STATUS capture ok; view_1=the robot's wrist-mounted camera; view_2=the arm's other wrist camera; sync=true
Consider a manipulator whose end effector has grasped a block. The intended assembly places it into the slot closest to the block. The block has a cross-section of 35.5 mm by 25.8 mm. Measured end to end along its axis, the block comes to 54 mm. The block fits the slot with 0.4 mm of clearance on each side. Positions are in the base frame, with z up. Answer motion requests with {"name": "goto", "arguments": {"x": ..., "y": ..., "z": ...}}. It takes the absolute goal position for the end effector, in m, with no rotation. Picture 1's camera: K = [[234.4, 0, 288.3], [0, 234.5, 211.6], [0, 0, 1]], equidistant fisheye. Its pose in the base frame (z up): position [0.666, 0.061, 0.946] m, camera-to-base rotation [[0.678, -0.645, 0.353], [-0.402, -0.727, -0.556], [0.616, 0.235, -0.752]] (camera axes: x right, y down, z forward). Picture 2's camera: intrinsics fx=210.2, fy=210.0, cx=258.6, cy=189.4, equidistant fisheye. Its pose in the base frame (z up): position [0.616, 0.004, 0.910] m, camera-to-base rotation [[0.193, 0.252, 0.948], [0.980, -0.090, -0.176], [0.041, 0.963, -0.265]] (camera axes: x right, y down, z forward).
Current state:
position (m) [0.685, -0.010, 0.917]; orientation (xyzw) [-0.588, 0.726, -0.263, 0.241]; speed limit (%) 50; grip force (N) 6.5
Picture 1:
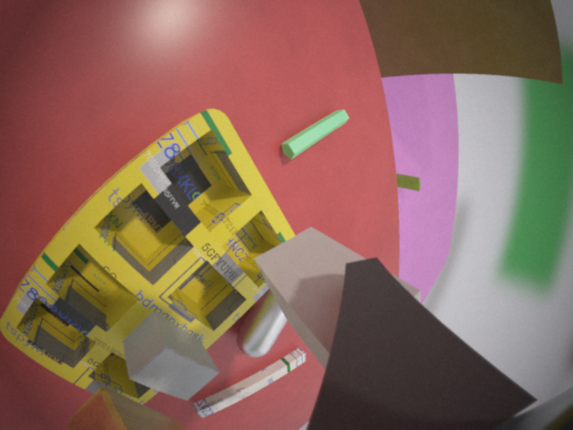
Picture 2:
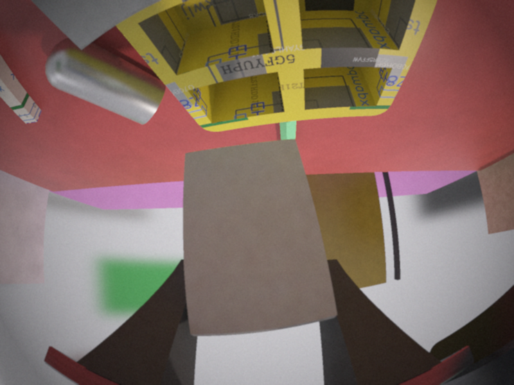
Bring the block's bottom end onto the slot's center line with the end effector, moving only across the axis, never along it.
{"name": "goto", "arguments": {"x": 0.685, "y": -0.011, "z": 0.917}}
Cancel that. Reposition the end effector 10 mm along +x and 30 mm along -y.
{"name": "goto", "arguments": {"x": 0.695, "y": -0.040, "z": 0.917}}
